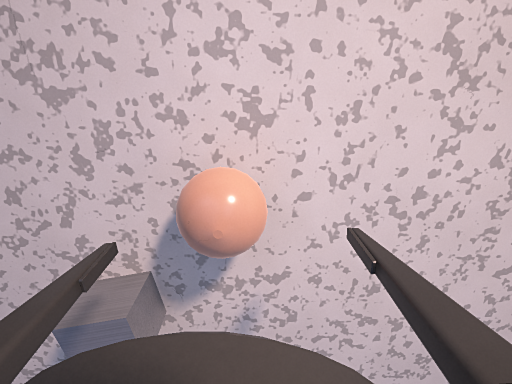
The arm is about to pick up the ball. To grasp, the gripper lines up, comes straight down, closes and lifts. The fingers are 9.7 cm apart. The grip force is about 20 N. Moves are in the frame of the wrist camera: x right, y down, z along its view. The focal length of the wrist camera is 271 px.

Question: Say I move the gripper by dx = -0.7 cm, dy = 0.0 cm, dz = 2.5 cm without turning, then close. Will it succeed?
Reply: Yes.

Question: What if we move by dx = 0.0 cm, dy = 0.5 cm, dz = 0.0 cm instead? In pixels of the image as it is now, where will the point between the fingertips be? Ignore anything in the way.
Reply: (232, 250)

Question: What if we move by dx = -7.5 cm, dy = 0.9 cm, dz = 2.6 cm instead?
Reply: (93, 248)
